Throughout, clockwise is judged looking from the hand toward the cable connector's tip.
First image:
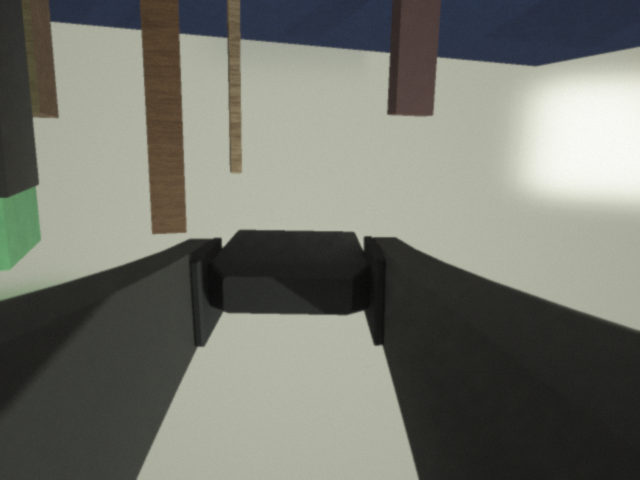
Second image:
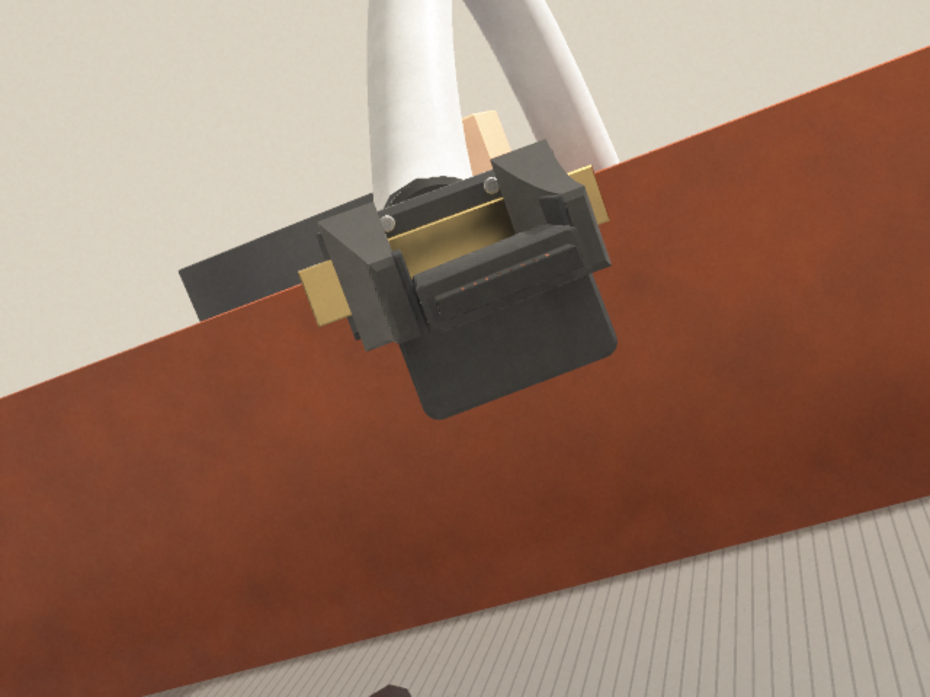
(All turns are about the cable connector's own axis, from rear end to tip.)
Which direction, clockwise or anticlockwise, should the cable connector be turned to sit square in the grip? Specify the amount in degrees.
2° anticlockwise
